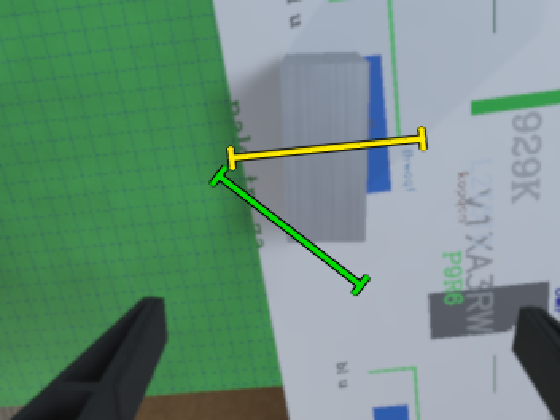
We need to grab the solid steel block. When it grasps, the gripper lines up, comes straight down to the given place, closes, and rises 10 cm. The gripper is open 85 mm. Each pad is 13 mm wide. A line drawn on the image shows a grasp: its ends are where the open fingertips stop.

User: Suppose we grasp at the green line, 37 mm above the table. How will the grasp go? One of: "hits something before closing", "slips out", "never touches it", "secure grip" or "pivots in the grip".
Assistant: slips out
